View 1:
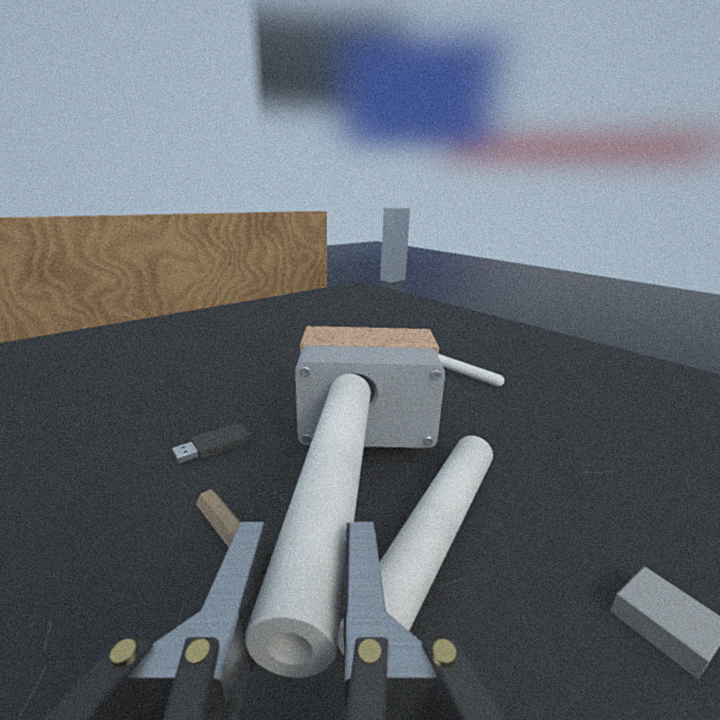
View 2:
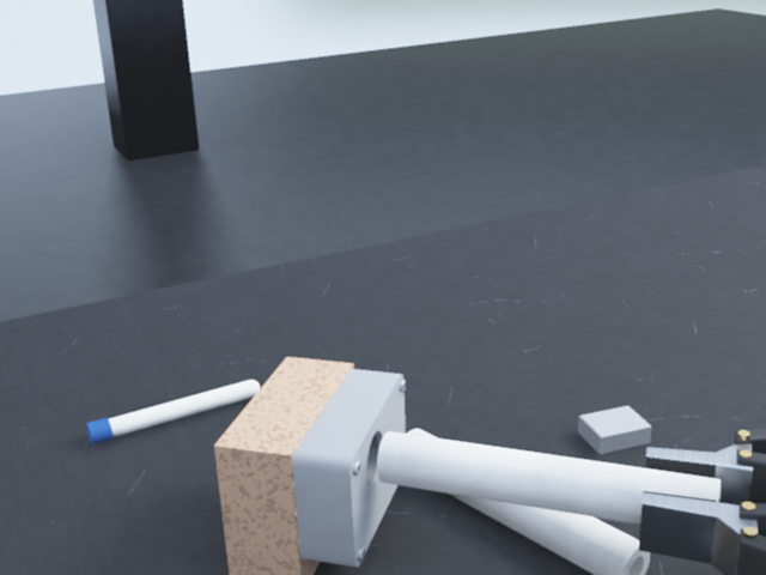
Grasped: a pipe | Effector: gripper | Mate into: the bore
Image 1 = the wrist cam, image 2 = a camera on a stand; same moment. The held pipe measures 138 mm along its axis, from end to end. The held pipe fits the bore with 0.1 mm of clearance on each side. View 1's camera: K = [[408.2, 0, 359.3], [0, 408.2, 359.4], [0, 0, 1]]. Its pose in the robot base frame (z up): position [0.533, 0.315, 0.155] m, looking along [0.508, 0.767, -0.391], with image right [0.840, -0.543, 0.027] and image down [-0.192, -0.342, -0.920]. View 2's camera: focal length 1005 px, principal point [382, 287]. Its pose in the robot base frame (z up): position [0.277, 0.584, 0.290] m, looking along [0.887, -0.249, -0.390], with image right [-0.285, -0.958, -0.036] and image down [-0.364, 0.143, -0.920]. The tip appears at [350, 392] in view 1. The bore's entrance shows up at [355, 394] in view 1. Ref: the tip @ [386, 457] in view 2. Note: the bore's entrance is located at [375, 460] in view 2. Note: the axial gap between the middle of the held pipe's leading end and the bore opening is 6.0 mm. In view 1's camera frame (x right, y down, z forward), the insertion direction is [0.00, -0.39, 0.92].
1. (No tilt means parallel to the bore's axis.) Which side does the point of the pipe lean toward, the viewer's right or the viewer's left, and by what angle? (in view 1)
The viewer's right, 5°
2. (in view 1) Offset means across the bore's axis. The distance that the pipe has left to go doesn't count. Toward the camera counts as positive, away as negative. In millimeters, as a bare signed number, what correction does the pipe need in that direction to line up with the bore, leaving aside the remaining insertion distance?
-4.1
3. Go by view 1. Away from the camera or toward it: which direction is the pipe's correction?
Away from the camera.
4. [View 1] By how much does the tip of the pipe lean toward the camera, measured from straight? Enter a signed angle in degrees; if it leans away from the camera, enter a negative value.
-2°
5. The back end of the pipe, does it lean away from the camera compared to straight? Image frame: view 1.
No
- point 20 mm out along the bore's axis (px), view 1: [354, 412]
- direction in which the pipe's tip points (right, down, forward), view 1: [0.08, -0.36, 0.93]
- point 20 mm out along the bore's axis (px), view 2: [419, 465]
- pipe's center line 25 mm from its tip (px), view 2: [440, 465]
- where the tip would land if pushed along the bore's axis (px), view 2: [373, 455]
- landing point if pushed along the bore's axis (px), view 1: [350, 387]
